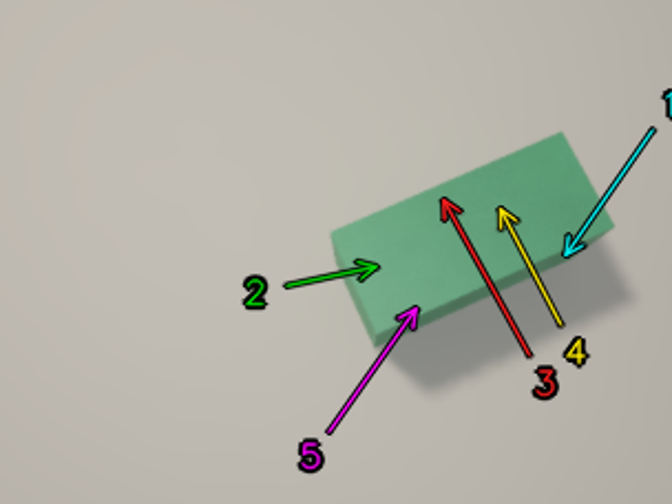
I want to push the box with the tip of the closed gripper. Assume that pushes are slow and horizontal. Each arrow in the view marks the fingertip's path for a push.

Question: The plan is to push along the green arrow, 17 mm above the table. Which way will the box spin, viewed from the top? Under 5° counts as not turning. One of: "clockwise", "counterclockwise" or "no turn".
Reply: no turn
